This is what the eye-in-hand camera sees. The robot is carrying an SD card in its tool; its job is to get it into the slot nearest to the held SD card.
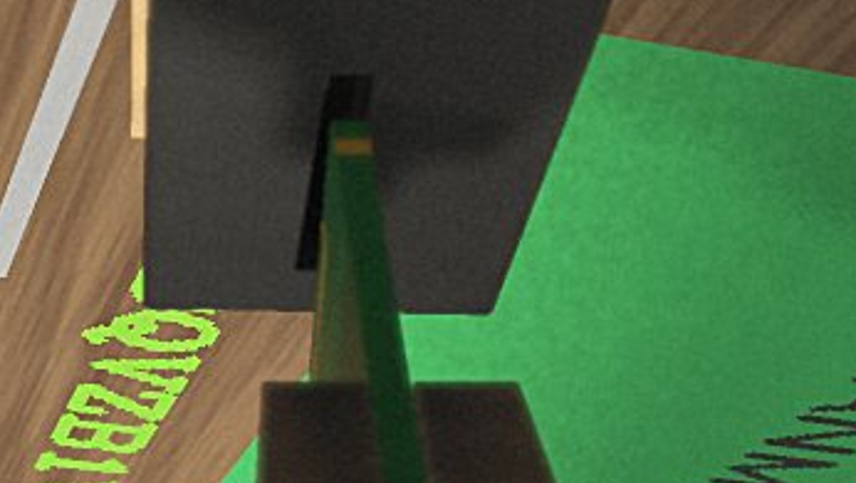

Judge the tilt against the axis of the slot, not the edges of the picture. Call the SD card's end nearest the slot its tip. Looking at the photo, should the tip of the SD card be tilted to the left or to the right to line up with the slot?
To the right.

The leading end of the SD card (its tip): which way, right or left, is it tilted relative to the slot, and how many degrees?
Left, 2°

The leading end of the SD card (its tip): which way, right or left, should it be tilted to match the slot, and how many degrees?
Right, 2°

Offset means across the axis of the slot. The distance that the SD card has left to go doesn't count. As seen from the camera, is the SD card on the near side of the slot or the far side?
far

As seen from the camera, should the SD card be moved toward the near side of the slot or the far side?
near

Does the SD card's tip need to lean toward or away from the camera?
It needs to lean toward the camera.

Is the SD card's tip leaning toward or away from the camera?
It's leaning away from the camera.
